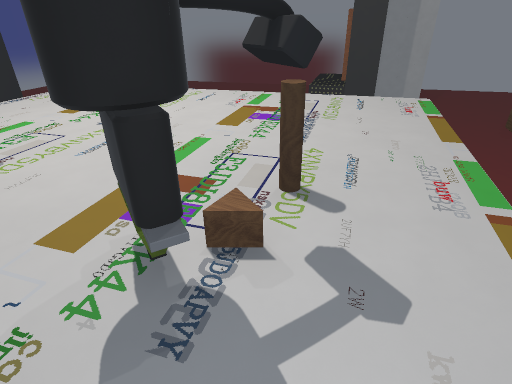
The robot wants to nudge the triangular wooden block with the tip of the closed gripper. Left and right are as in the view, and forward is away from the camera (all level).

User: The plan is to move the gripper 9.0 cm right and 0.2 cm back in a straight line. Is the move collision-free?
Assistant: No.
